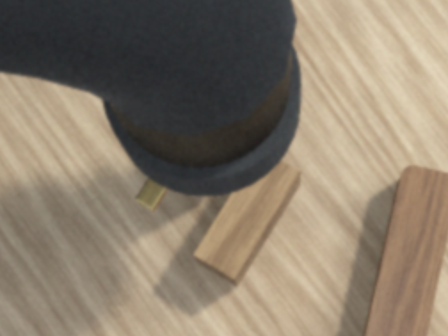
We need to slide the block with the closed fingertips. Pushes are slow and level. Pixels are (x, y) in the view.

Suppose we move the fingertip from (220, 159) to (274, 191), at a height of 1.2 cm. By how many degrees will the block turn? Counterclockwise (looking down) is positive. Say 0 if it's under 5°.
-30
